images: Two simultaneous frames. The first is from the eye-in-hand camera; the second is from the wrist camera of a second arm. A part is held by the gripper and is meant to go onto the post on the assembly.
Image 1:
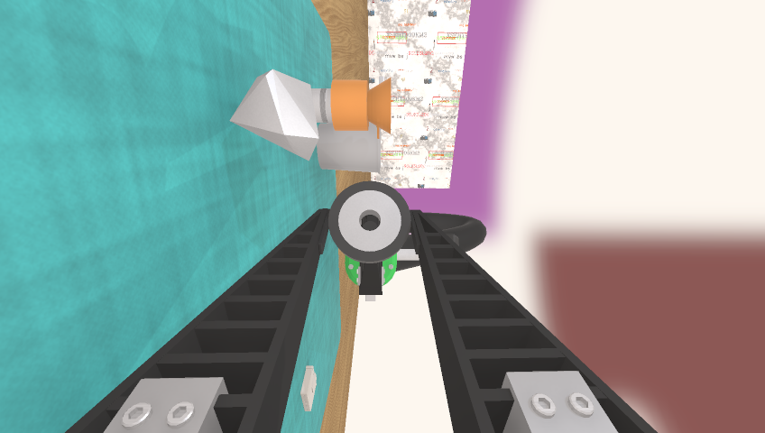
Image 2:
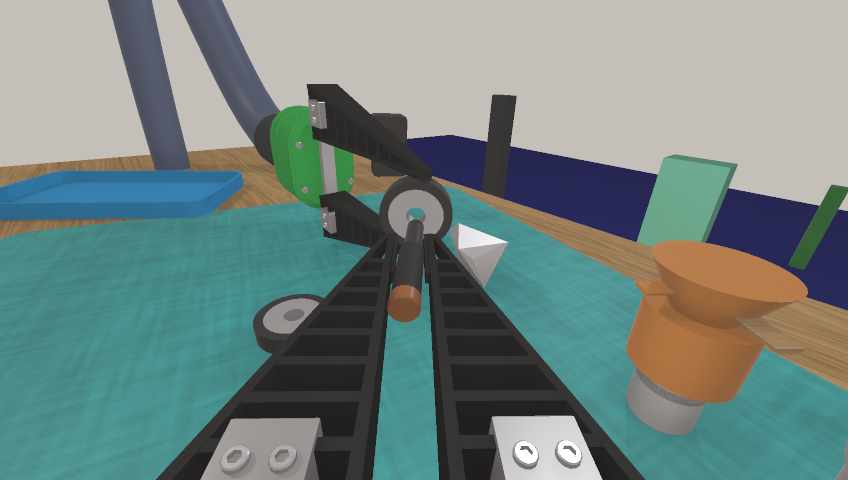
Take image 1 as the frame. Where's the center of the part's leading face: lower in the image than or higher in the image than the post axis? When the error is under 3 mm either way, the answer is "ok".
ok
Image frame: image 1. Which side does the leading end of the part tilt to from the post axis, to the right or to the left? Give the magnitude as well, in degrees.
0°
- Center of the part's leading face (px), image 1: (370, 224)
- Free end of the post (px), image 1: (370, 228)
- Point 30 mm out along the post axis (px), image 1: (370, 215)
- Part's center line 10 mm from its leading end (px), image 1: (369, 220)
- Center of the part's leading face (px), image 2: (415, 216)
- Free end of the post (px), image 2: (415, 227)
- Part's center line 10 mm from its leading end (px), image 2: (416, 209)
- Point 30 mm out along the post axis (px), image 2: (418, 205)
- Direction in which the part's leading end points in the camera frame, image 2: [-0.02, 0.45, -0.89]
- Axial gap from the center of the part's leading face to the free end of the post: 13.7 mm
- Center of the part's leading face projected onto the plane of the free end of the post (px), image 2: (414, 227)
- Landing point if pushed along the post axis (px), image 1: (370, 229)
